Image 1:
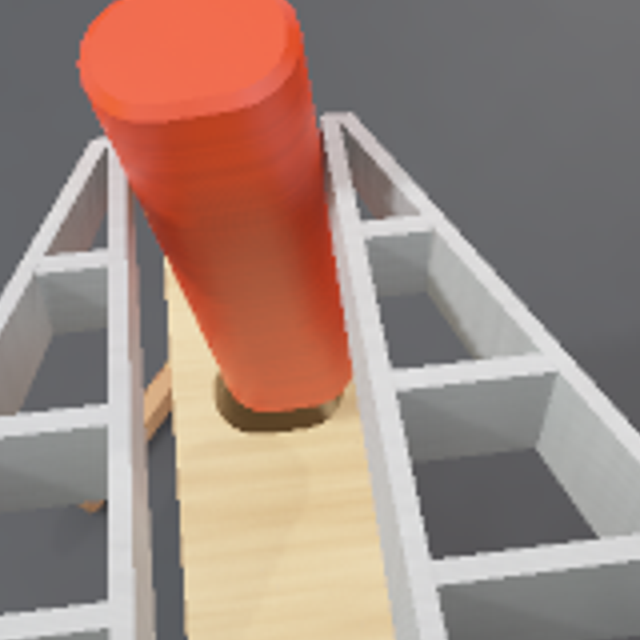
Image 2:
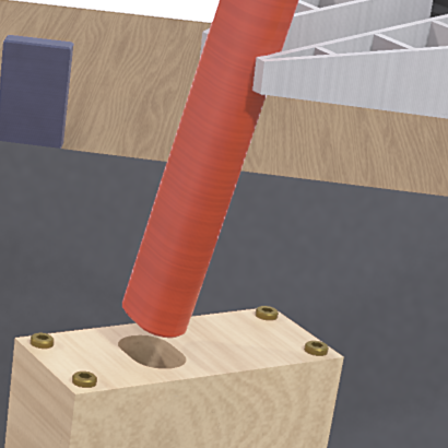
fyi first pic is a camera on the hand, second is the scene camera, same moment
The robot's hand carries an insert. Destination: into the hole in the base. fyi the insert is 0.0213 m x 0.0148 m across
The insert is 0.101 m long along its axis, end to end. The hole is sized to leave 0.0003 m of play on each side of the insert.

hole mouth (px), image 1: (278, 387)
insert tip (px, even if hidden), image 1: (290, 364)
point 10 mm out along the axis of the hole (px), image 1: (277, 360)
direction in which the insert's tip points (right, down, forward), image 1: [0.10, 0.54, 0.83]
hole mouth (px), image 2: (151, 351)
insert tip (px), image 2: (152, 321)
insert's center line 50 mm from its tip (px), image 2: (208, 151)
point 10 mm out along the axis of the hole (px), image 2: (156, 318)
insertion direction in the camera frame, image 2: [-0.07, 0.90, 0.43]
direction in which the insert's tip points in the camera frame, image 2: [-0.24, 0.86, 0.45]
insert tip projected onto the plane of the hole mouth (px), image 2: (149, 348)
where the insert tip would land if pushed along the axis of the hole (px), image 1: (290, 386)
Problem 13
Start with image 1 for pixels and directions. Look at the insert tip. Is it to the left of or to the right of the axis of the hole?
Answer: right
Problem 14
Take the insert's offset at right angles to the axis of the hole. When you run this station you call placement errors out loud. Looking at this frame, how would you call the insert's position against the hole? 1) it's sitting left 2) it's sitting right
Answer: 2
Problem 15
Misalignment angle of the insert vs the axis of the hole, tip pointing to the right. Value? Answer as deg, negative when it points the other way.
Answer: 5
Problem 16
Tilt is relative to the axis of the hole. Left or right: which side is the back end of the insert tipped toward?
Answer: Left
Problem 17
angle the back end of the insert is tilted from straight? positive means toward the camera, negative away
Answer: +8°
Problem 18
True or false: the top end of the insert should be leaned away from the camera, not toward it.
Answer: True
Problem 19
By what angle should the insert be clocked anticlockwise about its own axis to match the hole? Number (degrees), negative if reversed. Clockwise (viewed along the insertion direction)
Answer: 0
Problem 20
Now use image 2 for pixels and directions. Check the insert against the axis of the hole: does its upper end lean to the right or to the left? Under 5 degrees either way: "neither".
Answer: right
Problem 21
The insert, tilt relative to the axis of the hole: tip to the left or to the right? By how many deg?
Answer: left, 10 degrees
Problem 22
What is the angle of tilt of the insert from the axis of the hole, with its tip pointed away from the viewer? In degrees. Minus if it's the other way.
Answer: 1
